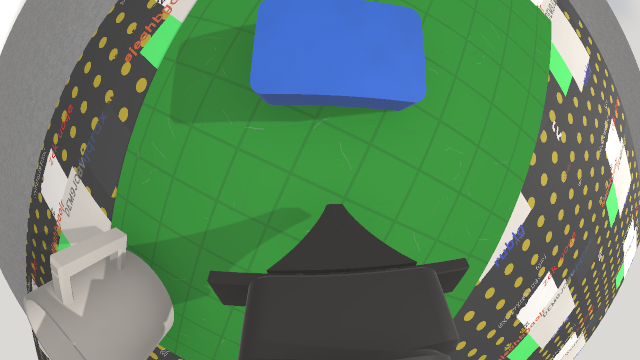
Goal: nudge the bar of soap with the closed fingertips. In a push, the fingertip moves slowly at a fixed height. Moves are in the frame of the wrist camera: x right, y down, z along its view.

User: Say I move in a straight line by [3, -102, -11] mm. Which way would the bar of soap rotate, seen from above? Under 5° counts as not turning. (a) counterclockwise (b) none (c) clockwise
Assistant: b
